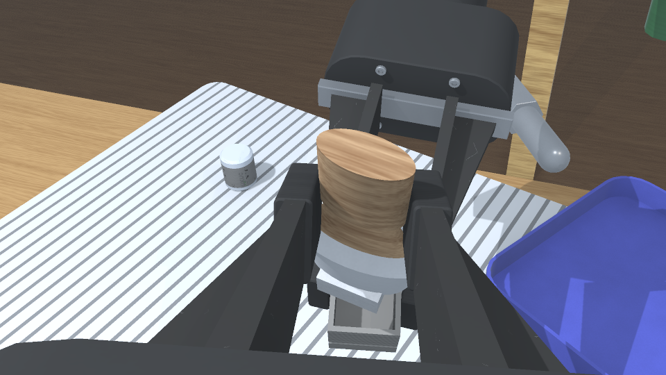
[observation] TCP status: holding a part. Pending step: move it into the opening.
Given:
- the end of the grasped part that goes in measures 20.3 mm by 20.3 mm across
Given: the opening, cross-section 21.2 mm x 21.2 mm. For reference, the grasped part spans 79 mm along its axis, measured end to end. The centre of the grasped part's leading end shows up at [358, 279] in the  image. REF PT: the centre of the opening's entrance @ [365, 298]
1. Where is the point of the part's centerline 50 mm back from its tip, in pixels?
[362, 211]

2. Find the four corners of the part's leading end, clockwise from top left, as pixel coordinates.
[346, 252], [387, 269], [370, 308], [329, 291]

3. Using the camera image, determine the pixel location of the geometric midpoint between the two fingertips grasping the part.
[363, 203]

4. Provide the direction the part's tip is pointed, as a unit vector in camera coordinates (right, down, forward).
[0.02, 0.49, 0.87]

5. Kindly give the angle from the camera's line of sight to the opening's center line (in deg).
19.2°

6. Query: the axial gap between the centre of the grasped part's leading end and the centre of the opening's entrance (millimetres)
14.4 mm

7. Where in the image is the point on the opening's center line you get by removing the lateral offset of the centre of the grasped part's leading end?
[366, 283]

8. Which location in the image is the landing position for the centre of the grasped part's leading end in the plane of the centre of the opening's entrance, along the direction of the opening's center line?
[357, 294]

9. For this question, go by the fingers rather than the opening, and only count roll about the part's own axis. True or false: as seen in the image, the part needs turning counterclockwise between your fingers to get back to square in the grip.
True

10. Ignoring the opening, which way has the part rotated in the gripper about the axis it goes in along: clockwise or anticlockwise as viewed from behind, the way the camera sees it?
clockwise

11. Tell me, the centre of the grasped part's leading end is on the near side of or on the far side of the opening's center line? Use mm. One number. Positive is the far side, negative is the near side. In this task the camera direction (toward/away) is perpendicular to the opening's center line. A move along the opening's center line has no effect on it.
1.1

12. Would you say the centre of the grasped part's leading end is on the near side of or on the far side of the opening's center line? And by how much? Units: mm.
far side, 1.1 mm

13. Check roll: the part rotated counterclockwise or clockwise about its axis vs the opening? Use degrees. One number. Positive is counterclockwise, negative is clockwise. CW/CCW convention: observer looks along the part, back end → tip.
-19.5

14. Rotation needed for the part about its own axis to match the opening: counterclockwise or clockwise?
counterclockwise

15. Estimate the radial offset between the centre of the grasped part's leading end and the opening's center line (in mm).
3.0 mm
